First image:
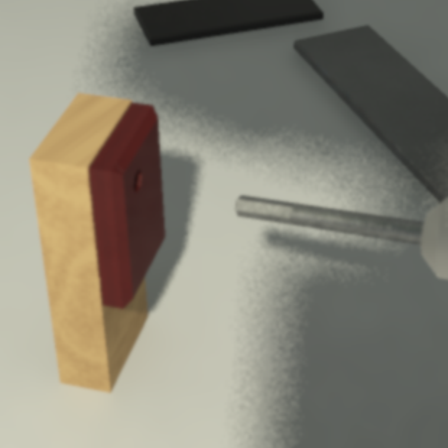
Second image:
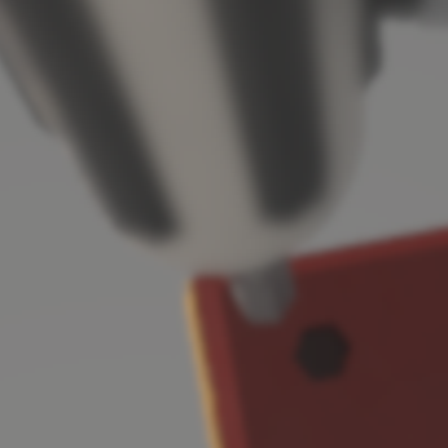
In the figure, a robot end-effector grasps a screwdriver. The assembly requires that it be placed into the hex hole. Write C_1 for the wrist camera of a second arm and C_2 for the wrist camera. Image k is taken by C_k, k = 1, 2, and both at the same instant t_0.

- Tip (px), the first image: [238, 205]
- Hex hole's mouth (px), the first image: [137, 181]
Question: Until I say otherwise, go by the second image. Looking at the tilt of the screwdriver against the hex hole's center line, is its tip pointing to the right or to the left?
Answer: Right
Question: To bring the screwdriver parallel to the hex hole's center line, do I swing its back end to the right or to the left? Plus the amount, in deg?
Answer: Right, 7°
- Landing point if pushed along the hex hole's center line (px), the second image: [249, 338]
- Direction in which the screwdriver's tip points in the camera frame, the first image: [-0.92, -0.13, 0.37]
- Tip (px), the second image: [265, 295]
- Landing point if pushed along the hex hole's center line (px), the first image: [127, 188]
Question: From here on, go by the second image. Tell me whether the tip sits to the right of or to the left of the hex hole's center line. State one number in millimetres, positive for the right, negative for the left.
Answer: -5
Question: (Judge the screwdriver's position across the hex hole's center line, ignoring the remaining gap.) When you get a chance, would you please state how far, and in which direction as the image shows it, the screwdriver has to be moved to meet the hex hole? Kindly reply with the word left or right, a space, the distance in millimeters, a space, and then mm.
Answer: right 5 mm
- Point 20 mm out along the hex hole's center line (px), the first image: [246, 197]
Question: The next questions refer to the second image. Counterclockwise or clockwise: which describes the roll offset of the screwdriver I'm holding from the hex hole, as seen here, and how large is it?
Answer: Clockwise, 11°.
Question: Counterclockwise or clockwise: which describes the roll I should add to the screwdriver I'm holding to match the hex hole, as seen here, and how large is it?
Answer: Counterclockwise, 11°.
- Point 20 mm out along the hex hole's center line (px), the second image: [351, 311]
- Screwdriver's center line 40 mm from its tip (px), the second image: [209, 89]
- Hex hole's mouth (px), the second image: [323, 352]
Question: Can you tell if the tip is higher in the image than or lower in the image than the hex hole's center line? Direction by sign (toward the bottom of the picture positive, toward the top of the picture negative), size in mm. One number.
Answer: -1
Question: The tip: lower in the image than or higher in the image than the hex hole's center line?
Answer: Higher
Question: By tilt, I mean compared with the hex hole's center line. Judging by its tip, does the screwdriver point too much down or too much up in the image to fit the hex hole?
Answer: down
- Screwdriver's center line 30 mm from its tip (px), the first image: [412, 232]
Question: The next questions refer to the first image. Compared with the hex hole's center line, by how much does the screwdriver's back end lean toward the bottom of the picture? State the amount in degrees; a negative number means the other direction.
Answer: 0
